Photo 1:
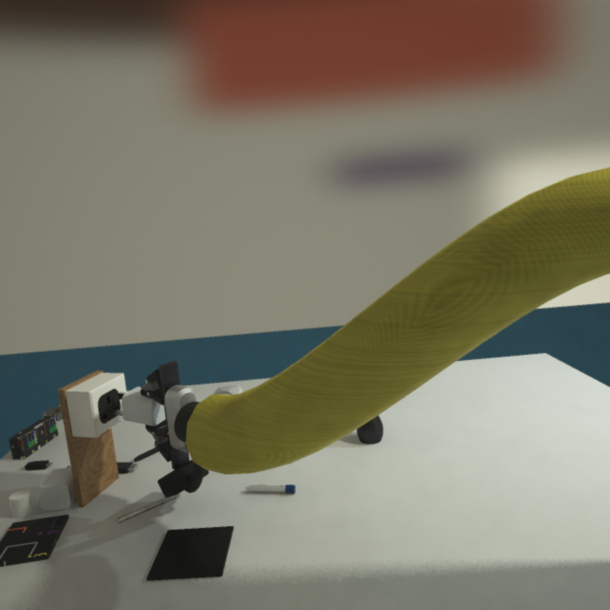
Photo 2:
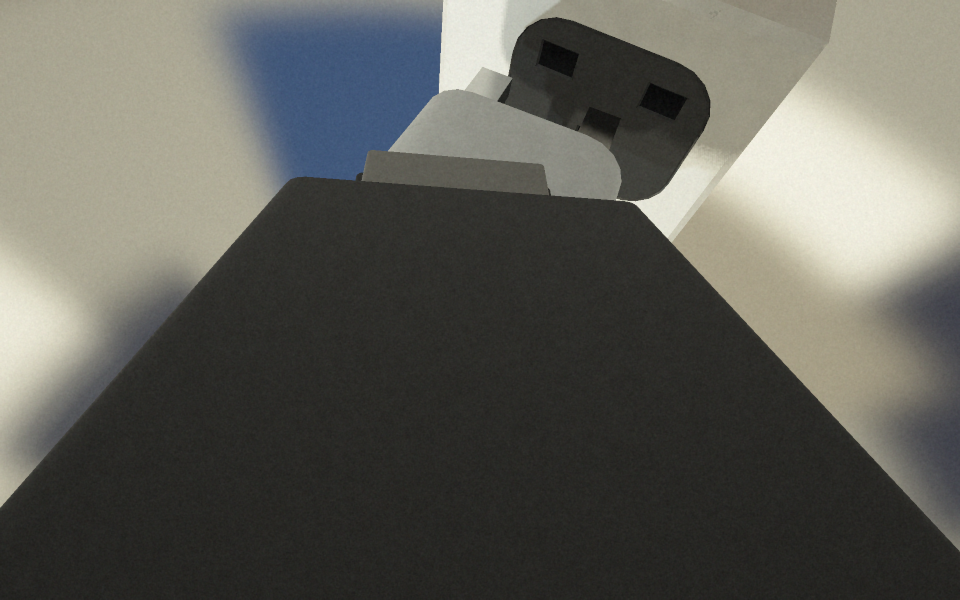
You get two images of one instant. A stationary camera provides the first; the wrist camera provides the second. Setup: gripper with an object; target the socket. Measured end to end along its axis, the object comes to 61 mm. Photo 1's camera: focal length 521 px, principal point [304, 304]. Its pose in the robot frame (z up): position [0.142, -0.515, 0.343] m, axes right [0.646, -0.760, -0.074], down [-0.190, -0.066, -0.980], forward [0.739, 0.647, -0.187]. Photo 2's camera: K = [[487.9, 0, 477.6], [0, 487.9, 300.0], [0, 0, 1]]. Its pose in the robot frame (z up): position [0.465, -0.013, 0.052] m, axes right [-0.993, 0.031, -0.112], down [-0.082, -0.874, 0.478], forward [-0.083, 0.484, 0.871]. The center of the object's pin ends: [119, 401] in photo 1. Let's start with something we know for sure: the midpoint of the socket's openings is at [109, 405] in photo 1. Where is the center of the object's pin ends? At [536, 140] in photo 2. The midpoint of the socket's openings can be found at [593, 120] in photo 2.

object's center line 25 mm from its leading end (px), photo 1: [136, 404]
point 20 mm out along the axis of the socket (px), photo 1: [123, 406]
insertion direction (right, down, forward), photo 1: [-0.96, 0.02, 0.28]
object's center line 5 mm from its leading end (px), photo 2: [529, 153]
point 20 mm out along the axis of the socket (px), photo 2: [559, 181]
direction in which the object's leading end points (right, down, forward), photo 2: [0.36, -0.74, 0.57]
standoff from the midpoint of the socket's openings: 8.9 mm
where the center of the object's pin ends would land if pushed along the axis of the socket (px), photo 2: [552, 115]
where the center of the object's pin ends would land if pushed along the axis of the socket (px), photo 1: [113, 400]
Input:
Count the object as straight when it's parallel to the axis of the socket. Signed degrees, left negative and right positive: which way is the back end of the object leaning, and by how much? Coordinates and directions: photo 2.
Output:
+2.9°
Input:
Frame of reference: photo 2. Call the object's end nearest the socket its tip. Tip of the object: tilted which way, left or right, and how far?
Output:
2.9° to the left
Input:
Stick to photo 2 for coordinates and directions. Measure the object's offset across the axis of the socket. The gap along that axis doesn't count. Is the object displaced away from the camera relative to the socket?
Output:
Yes
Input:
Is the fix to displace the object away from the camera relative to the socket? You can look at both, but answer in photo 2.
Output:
No
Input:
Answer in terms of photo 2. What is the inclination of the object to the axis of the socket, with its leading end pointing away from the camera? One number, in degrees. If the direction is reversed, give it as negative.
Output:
6.4
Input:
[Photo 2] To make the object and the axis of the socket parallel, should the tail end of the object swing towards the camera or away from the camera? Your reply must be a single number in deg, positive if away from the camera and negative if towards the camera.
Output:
6.4
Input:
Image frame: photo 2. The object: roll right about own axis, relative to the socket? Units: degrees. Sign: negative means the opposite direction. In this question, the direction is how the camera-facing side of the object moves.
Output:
0.0
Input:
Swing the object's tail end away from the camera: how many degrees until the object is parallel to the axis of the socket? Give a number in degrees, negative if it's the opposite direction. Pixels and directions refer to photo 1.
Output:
1.3
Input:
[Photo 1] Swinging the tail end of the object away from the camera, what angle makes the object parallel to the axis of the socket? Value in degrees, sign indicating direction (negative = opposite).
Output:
1.3
